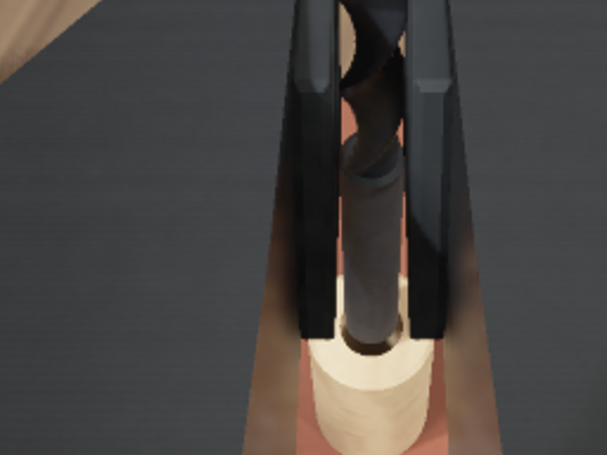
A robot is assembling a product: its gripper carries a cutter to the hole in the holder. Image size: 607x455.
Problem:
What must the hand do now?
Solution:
It's lined up and straight, so guide it straight in.
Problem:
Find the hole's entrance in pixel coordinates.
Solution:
(371, 326)
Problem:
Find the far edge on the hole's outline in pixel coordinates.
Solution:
(371, 295)
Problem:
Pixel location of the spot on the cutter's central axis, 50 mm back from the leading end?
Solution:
(372, 23)
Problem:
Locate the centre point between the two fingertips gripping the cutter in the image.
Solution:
(372, 16)
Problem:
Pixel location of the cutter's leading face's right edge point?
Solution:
(392, 320)
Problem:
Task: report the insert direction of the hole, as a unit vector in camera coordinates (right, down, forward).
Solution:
[0.00, 0.53, 0.85]
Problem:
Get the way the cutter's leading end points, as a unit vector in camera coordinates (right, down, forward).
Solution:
[0.00, 0.54, 0.84]
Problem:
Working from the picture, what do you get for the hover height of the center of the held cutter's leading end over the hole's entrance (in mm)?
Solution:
2.1 mm
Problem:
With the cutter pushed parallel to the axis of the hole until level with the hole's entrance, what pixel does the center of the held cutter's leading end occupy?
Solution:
(371, 328)
